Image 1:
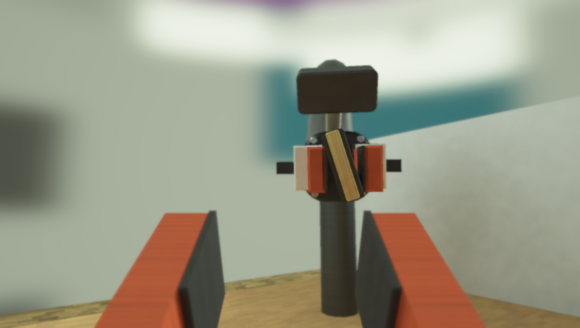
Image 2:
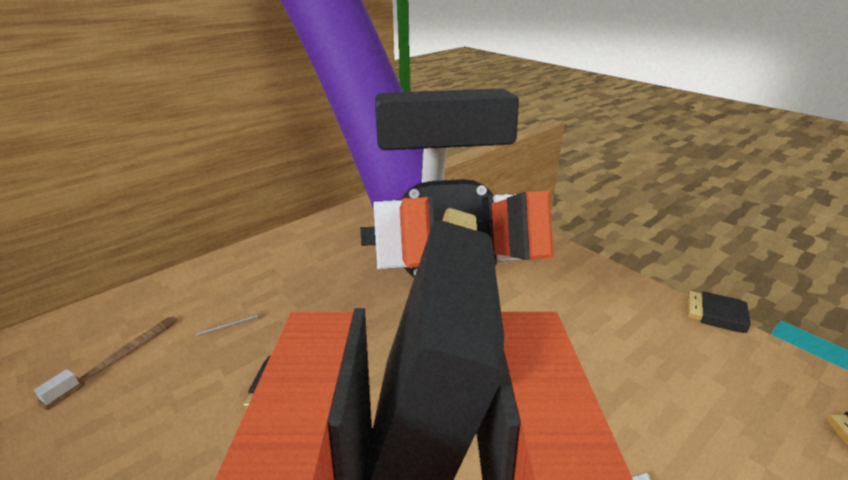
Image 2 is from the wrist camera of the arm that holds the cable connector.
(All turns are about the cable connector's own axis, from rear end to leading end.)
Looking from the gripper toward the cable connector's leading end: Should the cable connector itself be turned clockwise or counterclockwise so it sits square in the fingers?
counterclockwise
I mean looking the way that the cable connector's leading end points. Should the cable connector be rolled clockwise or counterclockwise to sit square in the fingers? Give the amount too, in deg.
16.4 degrees counterclockwise
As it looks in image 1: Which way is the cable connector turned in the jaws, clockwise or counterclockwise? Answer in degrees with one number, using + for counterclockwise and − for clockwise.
16.4
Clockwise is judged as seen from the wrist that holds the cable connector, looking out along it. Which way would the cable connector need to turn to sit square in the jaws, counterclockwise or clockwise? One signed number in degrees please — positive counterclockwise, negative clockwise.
16.4
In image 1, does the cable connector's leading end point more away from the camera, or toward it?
toward
